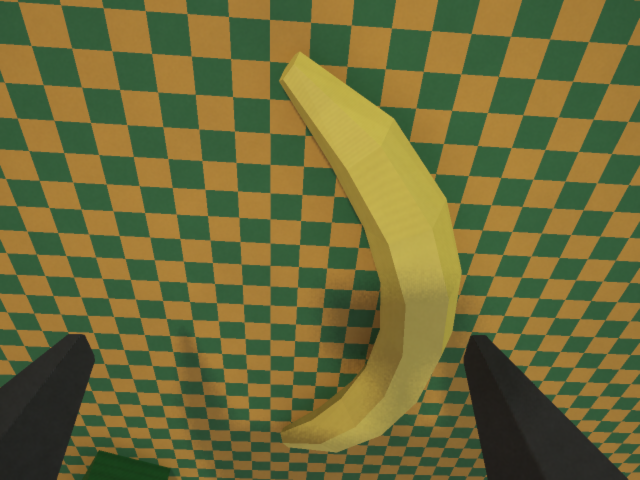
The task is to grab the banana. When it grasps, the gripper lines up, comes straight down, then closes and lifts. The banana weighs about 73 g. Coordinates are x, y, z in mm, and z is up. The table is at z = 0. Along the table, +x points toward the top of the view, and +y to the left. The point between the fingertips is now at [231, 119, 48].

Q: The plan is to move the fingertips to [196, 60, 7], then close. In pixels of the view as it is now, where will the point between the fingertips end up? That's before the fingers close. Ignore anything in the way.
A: [445, 320]

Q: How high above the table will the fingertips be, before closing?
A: 7 mm

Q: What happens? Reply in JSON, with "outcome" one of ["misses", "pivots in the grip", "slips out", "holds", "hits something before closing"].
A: {"outcome": "holds"}
